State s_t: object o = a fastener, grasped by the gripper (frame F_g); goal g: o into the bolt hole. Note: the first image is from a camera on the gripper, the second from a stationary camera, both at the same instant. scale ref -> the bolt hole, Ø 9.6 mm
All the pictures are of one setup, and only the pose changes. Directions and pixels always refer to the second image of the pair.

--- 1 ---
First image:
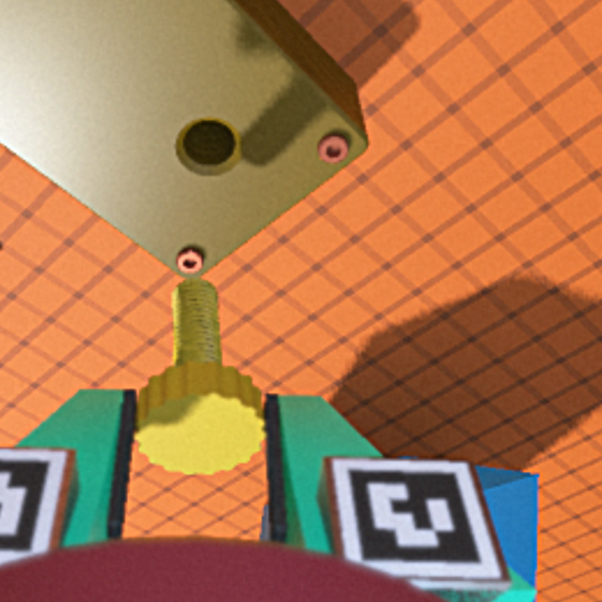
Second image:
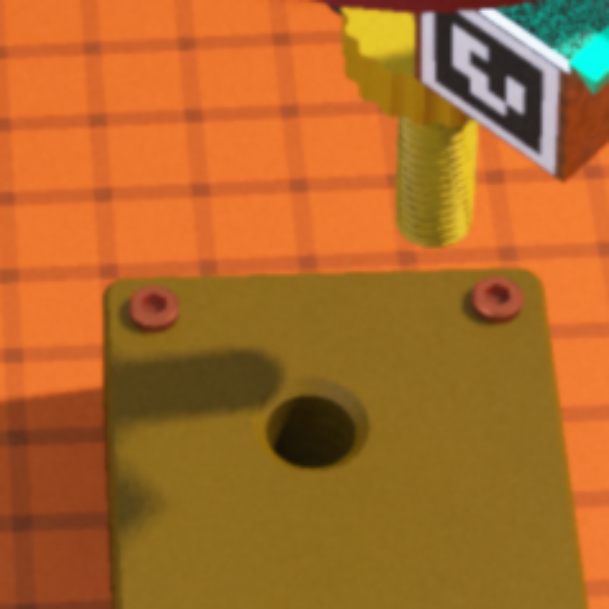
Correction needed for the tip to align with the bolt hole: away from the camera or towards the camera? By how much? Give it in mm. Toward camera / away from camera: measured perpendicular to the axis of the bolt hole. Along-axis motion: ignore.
Towards, 10.8 mm
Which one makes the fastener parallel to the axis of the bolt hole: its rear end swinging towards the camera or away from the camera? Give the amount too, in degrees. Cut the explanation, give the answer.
Towards, 2 degrees
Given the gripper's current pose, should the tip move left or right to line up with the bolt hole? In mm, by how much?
Left, 10.7 mm

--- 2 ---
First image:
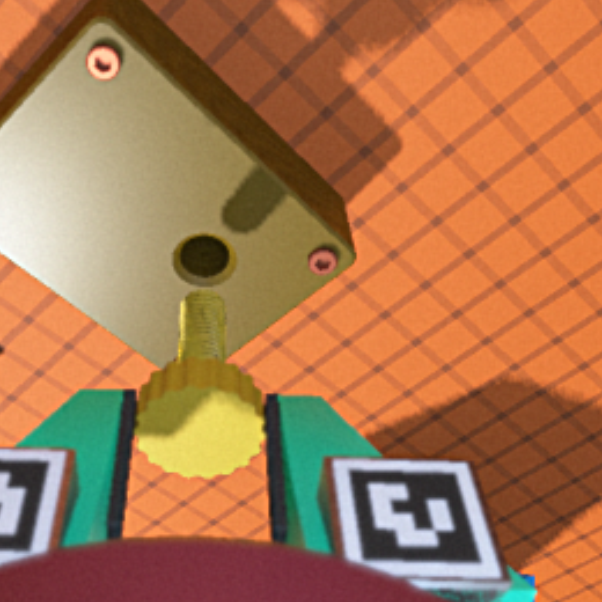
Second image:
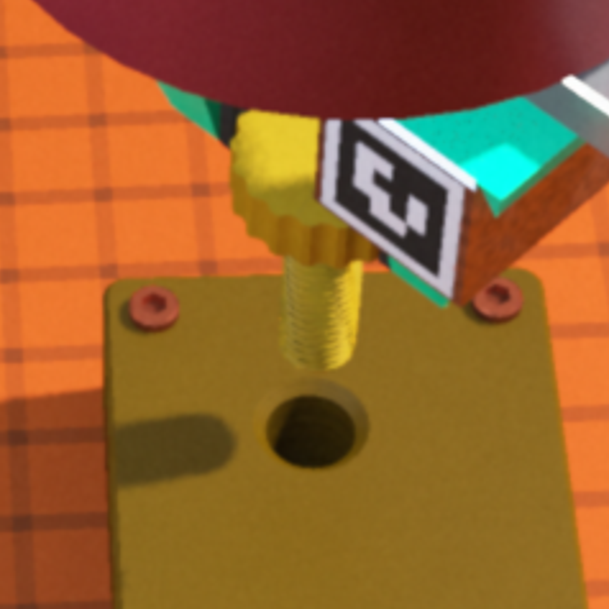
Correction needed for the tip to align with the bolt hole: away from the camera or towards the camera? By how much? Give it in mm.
0.0 mm
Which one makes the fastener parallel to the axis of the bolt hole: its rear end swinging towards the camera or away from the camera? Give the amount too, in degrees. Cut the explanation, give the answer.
0 degrees
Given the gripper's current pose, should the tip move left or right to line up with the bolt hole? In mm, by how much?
0.0 mm
